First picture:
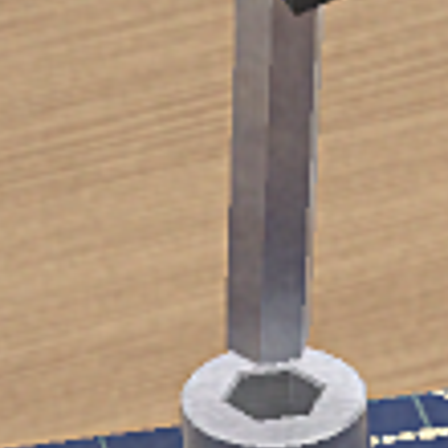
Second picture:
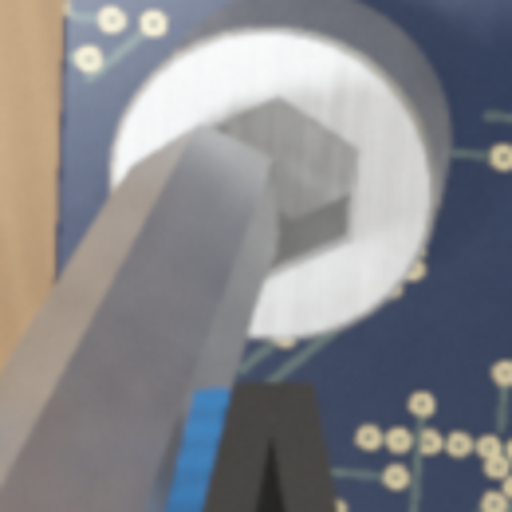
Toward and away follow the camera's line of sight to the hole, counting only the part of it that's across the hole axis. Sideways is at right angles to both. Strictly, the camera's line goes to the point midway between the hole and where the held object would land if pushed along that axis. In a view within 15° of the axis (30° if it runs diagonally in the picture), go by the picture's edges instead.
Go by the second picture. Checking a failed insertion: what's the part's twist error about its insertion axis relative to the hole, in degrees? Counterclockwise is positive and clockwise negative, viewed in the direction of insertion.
7°

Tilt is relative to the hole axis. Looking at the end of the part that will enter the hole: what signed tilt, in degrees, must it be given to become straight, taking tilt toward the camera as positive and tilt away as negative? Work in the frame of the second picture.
3°

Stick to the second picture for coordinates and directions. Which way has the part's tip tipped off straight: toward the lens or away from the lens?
Away from the lens, by 3°.

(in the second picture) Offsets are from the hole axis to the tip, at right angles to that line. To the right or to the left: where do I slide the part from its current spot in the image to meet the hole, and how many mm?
To the right, 2.8 mm

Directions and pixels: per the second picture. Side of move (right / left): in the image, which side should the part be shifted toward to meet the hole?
Right

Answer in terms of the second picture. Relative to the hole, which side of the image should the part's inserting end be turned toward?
Right
